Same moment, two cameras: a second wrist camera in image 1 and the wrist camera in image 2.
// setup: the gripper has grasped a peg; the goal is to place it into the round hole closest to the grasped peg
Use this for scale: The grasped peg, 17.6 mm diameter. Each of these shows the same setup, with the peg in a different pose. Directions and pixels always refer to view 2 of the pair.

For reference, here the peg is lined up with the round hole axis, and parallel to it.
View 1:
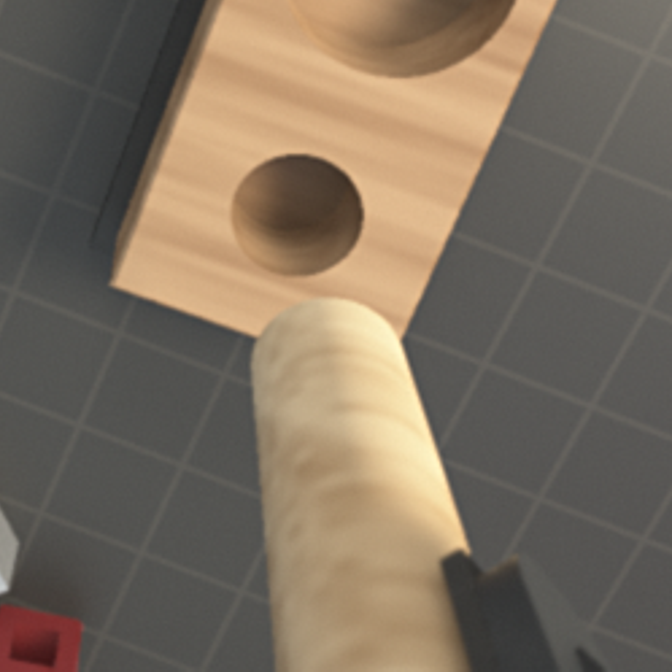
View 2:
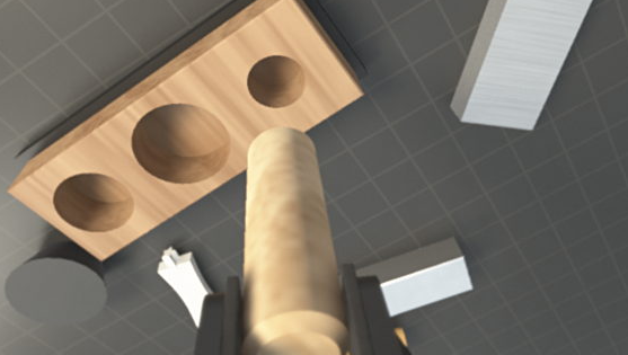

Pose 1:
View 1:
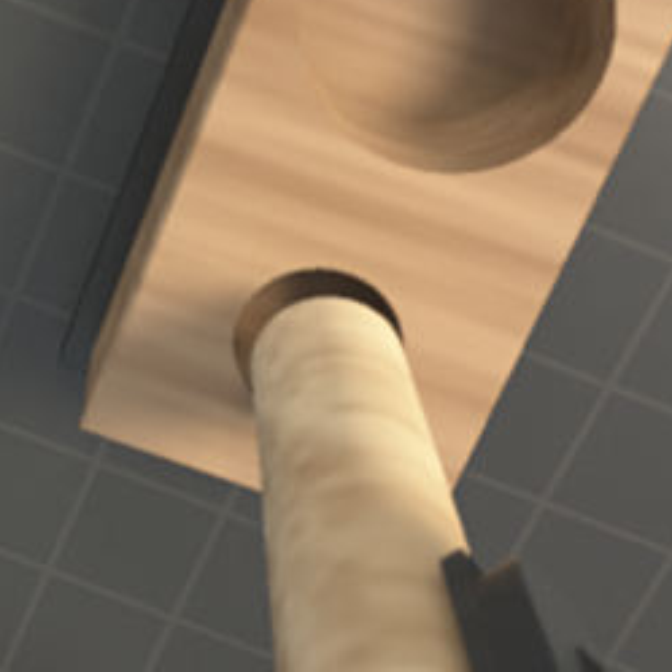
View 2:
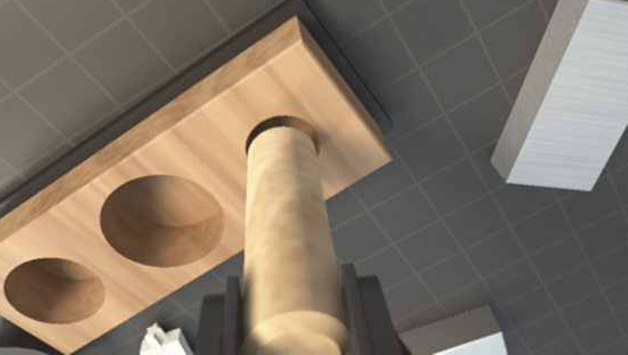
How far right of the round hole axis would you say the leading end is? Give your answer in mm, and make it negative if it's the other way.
-0.4
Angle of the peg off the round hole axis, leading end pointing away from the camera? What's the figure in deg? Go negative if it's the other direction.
0
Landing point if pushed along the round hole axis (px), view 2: (281, 145)
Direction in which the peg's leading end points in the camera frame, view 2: [-0.11, -0.43, 0.89]
